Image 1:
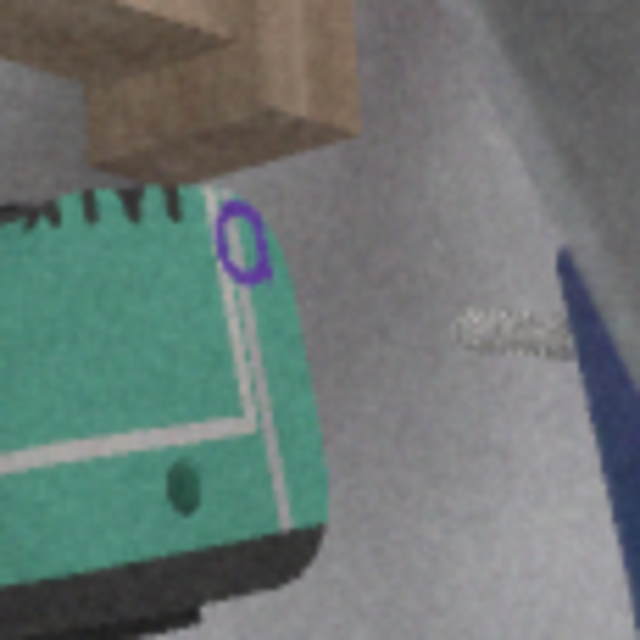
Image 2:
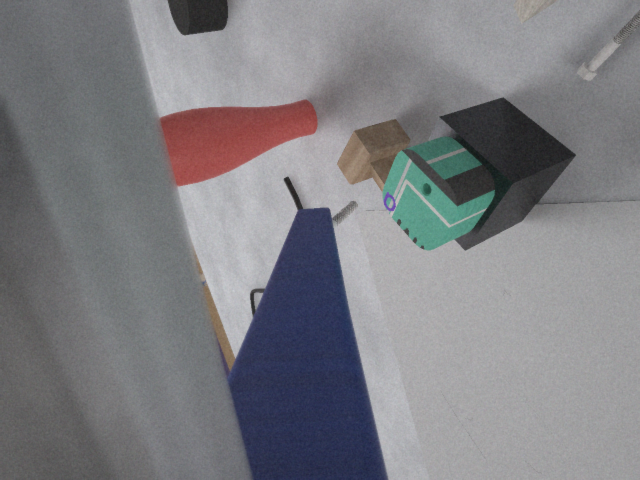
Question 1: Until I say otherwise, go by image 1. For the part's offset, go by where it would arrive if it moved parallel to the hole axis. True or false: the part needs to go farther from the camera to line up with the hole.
False
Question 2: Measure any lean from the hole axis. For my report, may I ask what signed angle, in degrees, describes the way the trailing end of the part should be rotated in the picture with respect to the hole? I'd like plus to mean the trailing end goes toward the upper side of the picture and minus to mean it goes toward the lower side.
+9.5°
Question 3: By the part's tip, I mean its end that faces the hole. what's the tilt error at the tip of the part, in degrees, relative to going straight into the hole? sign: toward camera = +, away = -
-22.8°
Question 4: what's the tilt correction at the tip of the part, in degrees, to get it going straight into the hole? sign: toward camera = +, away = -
+22.8°
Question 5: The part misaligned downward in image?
No
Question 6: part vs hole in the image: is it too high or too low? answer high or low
high
